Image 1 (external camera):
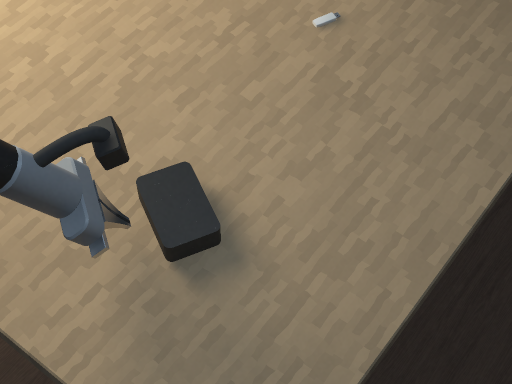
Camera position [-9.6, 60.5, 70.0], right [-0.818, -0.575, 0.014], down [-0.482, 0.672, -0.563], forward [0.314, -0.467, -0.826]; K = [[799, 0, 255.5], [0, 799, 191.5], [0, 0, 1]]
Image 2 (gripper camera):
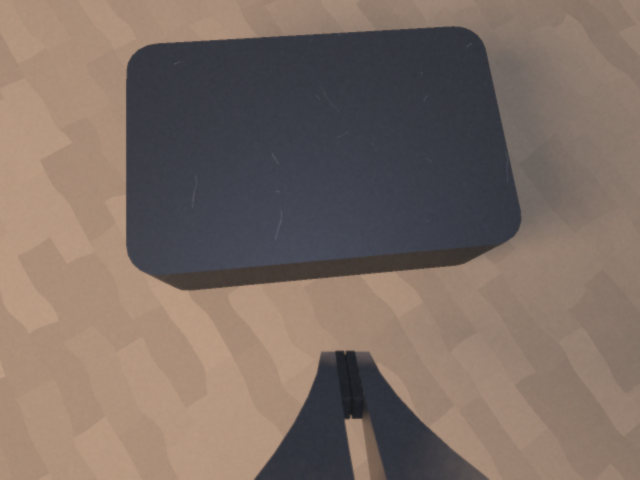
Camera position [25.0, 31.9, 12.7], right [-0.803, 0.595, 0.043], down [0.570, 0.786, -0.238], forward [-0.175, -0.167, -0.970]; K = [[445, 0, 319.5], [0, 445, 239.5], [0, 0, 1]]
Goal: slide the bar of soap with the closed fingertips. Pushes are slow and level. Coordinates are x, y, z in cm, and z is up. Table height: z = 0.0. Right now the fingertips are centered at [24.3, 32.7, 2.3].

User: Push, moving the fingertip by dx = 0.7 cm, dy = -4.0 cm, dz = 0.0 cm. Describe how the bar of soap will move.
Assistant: It slides, and turns clockwise by about 10° (seen from above).

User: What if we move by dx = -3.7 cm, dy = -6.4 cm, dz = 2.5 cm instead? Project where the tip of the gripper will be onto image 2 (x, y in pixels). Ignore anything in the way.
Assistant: [311, 4]
